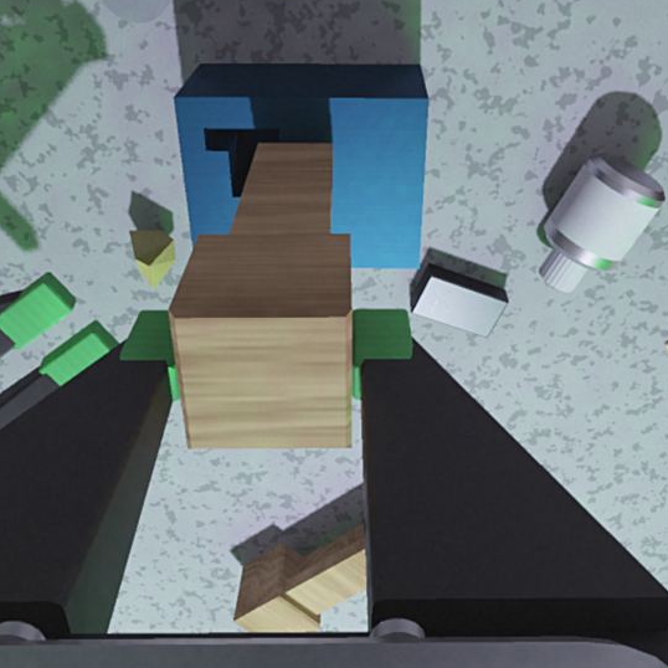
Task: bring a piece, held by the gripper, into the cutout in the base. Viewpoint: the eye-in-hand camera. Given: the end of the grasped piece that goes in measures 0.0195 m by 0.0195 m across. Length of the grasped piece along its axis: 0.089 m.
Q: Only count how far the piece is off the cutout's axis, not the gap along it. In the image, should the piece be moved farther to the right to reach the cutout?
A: No
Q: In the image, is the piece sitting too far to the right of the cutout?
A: Yes
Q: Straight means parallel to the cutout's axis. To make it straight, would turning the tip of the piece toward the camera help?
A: Yes
